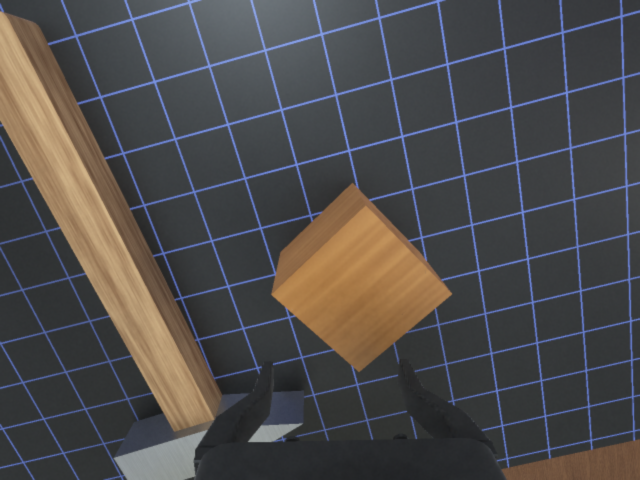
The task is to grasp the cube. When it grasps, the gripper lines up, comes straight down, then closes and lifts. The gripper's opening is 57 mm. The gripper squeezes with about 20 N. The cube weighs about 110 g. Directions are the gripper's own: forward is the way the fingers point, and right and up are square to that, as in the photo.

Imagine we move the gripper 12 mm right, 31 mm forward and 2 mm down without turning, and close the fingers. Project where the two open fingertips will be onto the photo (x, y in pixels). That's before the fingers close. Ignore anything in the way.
[301, 339] and [408, 337]

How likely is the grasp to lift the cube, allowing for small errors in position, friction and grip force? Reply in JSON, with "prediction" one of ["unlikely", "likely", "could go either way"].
{"prediction": "unlikely"}
